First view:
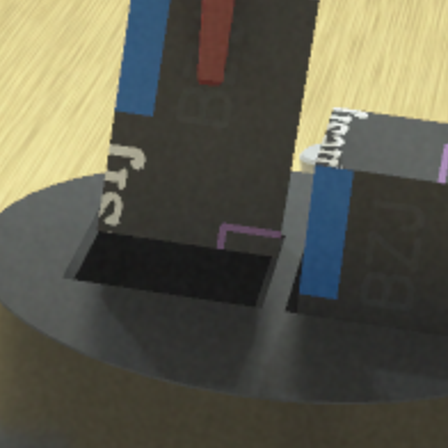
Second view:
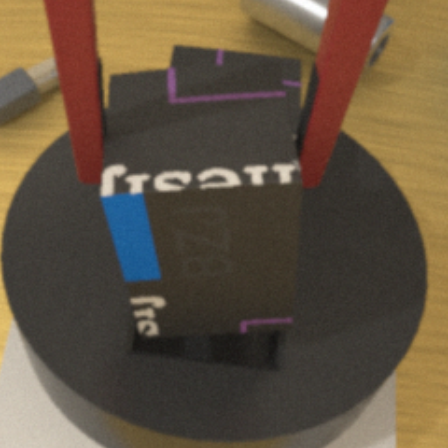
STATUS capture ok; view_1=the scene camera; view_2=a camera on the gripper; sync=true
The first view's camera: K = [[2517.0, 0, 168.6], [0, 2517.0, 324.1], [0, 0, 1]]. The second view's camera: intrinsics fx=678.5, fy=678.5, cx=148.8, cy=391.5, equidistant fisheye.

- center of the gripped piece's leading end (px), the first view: (187, 222)
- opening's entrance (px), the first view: (177, 256)
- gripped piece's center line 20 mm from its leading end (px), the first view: (200, 142)
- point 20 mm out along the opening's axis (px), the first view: (185, 179)
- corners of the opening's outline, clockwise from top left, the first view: (105, 211), (277, 237), (254, 303), (71, 276)
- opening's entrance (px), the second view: (211, 293)
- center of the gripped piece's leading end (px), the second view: (213, 273)
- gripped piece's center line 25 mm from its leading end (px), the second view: (208, 220)
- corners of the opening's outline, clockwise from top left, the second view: (150, 229), (283, 245), (277, 365), (131, 347)
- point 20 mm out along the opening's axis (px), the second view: (217, 257)
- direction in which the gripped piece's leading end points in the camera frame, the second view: [0.14, 0.43, 0.89]
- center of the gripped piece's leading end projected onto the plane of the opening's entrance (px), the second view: (211, 288)
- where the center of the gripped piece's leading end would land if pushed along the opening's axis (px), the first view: (184, 256)
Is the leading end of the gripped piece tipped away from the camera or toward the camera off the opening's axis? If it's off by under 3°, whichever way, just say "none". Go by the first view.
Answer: toward
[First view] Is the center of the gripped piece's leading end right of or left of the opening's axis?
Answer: right
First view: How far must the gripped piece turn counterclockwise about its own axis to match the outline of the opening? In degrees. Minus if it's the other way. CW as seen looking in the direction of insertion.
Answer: -7
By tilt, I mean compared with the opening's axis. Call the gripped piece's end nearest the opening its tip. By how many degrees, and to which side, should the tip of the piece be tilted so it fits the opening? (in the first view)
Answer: 3° to the right
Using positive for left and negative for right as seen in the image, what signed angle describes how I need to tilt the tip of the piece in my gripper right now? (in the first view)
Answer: -3°
